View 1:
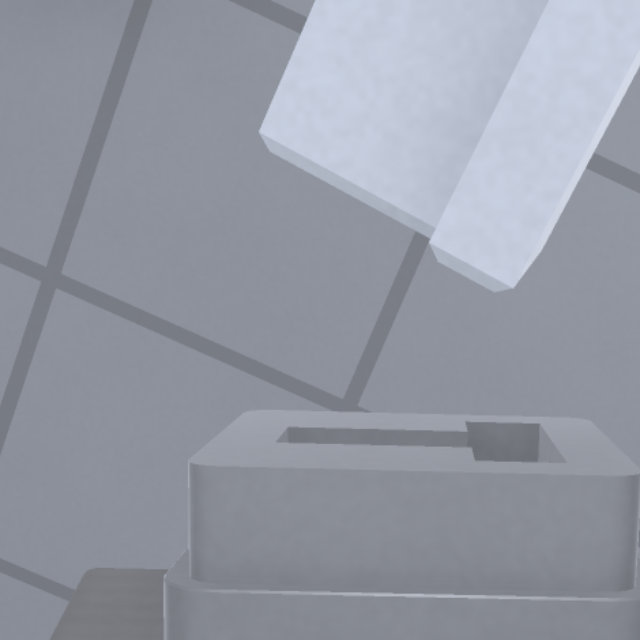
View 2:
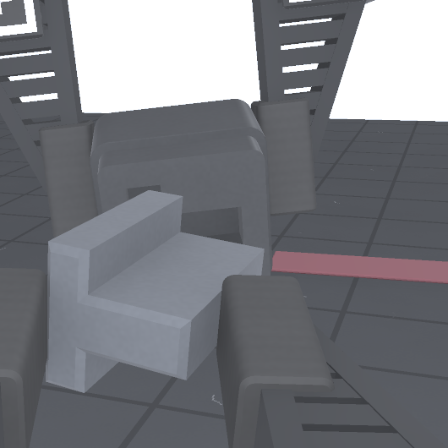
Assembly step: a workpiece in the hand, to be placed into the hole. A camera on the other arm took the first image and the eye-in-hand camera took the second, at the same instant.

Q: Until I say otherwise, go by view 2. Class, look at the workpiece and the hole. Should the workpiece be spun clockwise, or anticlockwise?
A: anticlockwise
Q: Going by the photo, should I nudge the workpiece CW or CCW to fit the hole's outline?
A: Nudge it 8° CCW.
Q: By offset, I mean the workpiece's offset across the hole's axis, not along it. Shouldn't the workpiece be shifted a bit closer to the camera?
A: No
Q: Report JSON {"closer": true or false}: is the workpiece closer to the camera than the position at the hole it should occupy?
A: {"closer": true}
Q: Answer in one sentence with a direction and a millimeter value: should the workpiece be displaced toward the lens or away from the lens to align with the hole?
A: It should be displaced 3 mm away from the lens.
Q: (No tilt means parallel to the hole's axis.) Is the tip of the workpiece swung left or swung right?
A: It's swung right.
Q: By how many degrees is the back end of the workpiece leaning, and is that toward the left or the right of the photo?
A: 24°, toward the left.
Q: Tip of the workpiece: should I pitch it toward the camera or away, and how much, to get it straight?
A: Toward, 14°
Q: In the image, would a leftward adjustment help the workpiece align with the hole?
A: Yes
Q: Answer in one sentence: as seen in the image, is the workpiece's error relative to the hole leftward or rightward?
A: Its error is rightward.
